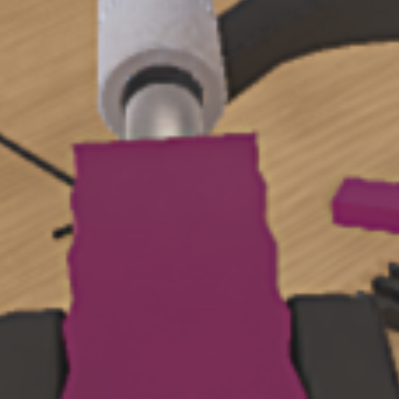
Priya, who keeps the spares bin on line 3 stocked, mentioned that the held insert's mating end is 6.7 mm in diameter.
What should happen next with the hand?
It's lined up and straight, so guide it straight in.
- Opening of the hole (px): [162, 100]
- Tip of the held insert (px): [163, 114]
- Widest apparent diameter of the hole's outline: 82 px
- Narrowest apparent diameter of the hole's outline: 69 px
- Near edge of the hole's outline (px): [159, 65]
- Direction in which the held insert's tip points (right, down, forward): [0.01, -0.48, 0.88]
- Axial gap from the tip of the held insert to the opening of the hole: 2 mm
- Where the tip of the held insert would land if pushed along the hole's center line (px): [162, 100]
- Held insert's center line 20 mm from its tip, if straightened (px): [172, 260]
